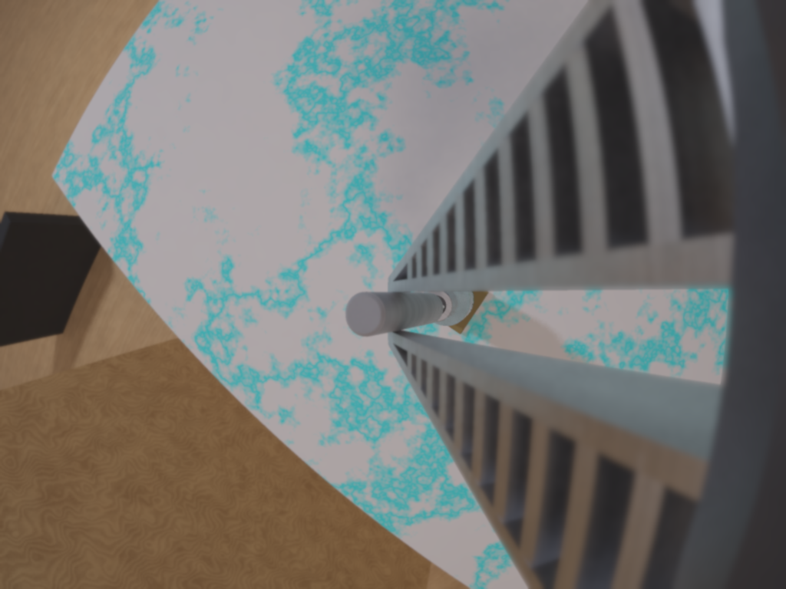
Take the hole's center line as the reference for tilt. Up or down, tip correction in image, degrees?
Up 1.9°
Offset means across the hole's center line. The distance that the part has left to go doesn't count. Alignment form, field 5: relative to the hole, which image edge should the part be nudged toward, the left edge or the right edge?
Left edge
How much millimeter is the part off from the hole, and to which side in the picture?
4.1 mm to the right
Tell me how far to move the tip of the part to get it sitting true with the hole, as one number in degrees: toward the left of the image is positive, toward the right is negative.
8.0°
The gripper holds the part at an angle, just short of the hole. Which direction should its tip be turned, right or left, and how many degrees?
Left, 8.0 degrees
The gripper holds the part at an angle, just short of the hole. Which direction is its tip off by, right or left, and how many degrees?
Right, 8.0 degrees
